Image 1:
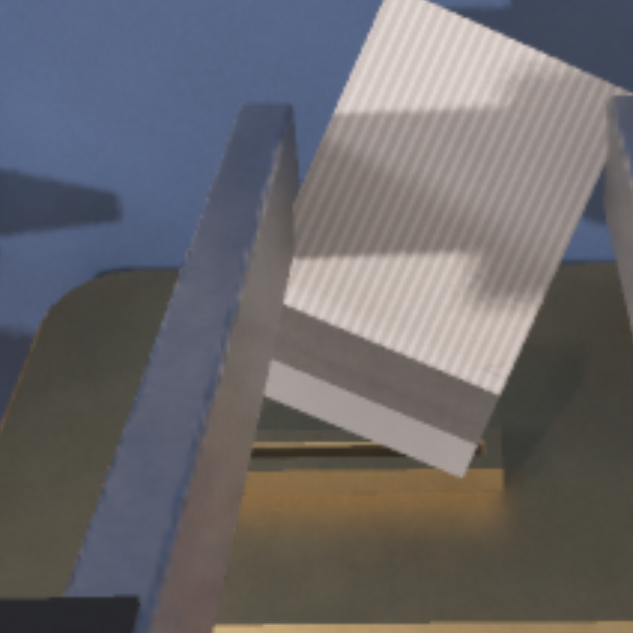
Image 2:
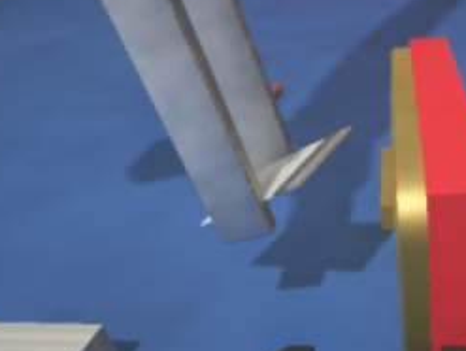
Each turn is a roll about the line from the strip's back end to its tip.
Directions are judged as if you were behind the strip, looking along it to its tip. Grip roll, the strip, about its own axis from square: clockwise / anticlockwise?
Anticlockwise
